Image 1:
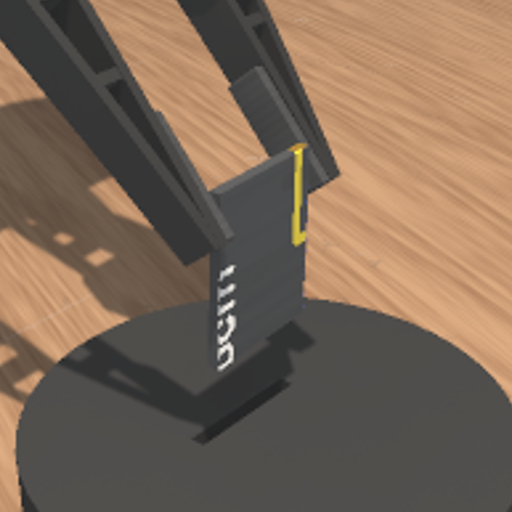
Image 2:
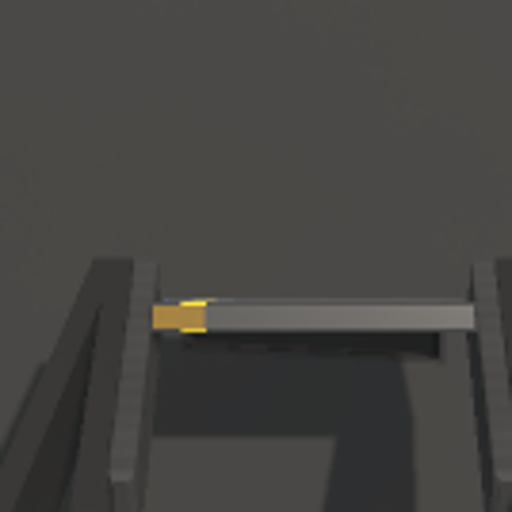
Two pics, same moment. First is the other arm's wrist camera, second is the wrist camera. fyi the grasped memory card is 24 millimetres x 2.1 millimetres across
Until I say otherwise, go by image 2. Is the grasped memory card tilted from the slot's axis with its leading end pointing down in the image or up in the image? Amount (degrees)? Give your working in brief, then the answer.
Leading end at [315, 310]
30 mm back along its center line: [313, 316]
If it were straight, that would be at [316, 323]
The difference has a component of 7.1 px up in the image
At about 13.79 px/mm, that's 7.1 / 13.79 = 0.5 mm
Its back end leans asin(0.5 / 30) = 1° that way, so its leading end points down in the image
Final answer: down, 1 deg

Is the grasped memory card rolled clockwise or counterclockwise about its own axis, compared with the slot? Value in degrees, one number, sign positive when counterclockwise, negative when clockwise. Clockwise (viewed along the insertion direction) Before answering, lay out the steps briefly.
Across its leading end, its midline runs from [182, 310] to [449, 311]
Matched to the slot, that would run from [182, 304] to [449, 317]
So it's rolled about 3° counterclockwise
Final answer: 3

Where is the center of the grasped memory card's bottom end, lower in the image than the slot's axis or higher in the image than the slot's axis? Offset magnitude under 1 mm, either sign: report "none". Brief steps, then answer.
Leading end at [315, 310], slot at [313, 338]
Gap along the axis ≈ 15.9 mm
Pushed straight in, it lands at [315, 305]
Its miss has a component of 32.2 px up in the image
Scale that way ≈ 10.55 px/mm
Offset = 32.2 / 10.55 = 3.1 mm
Final answer: higher
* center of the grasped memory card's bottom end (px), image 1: [257, 339]
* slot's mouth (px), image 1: [243, 408]
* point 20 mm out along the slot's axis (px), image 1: [244, 312]
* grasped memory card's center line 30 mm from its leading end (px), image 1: [261, 178]
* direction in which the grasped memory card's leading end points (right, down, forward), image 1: [0.07, 0.84, 0.53]
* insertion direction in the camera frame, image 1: [0.08, 0.85, 0.52]
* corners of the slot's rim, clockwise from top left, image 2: [187, 317], [440, 329], [439, 358], [185, 346]
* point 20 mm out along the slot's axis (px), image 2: [312, 348]
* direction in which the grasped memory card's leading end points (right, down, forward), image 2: [0.01, 0.22, 0.98]
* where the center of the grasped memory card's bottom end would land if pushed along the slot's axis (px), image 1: [256, 415]
